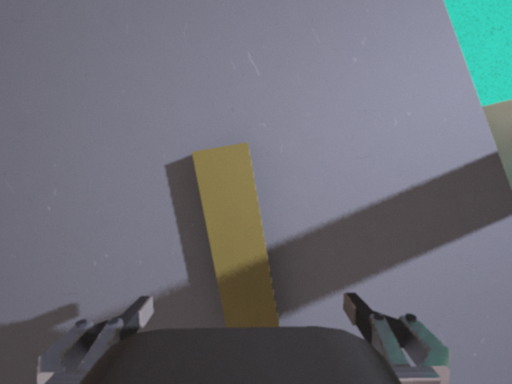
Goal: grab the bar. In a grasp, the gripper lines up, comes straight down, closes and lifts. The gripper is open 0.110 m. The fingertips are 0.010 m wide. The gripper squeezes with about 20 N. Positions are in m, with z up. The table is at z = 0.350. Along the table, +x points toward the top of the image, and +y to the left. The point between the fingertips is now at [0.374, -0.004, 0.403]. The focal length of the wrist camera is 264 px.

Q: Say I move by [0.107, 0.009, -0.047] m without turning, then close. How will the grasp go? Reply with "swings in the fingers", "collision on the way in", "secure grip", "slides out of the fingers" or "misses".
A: misses

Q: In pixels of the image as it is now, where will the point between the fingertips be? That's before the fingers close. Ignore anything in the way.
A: [236, 125]

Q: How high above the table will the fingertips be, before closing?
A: 0.006 m
